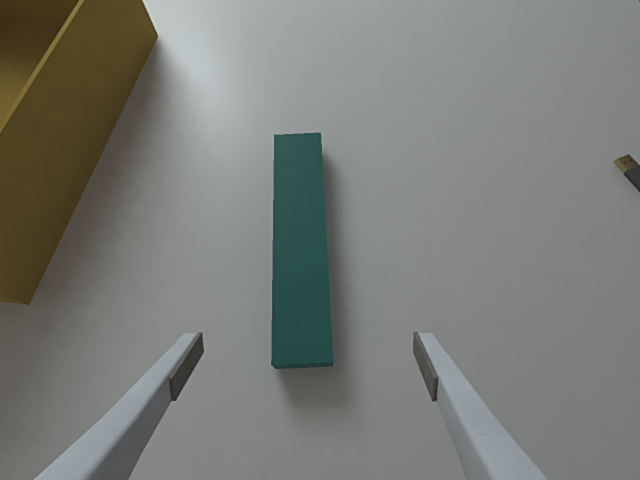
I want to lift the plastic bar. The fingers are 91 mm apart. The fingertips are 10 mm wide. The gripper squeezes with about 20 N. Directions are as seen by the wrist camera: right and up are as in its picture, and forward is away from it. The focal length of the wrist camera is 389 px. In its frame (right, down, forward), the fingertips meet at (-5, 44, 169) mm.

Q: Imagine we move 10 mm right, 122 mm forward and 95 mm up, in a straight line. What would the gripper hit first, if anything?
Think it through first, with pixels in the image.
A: Path of the gripper's tip: (307, 341) to (325, 172)
Height above the table: 91 mm to 21 mm
Nothing is in the way.
Answer: Nothing
